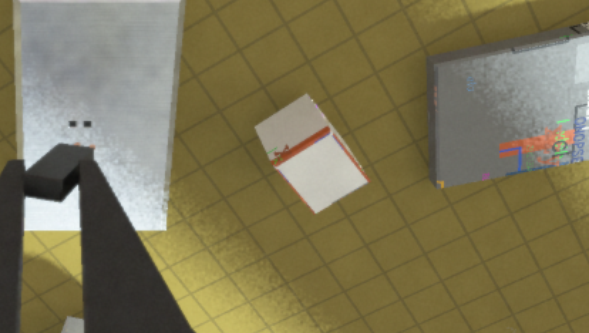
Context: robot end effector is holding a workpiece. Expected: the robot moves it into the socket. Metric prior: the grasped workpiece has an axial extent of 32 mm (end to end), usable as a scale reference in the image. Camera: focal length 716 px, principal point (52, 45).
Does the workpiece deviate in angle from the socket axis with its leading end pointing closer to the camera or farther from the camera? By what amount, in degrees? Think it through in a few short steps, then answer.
Leading end at (85, 145)
30 mm back along its center line: (43, 186)
If it were straight, that would be at (92, 234)
The difference has a component of 41.1 px closer to the camera
At about 4.21 px/mm, that's 41.1 / 4.21 = 9.8 mm
Its rear end leans asin(9.8 / 30) = 19° that way, so its leading end points farther from the camera
So: Farther, 19 degrees
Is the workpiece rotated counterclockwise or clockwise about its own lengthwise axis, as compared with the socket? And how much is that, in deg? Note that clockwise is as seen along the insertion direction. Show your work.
Across its leading end, its midline runs from (76, 144) to (95, 147)
Matched to the socket, that would run from (76, 144) to (95, 147)
So it's rolled about 0°
So: 0 degrees
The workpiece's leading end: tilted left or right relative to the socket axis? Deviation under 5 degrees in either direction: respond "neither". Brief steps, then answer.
Leading end at (85, 145)
30 mm back along its center line: (43, 186)
If it were straight, that would be at (92, 234)
The difference has a component of 44.6 px left
At about 5.26 px/mm, that's 44.6 / 5.26 = 8.5 mm
Its rear end leans asin(8.5 / 30) = 16° that way, so its leading end points right
So: Right
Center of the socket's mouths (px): (80, 124)
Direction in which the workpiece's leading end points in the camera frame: [0.31, -0.12, 0.94]
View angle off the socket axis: 32 degrees
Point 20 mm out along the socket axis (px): (83, 174)
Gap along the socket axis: 9.0 mm
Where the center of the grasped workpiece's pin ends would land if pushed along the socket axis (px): (84, 124)
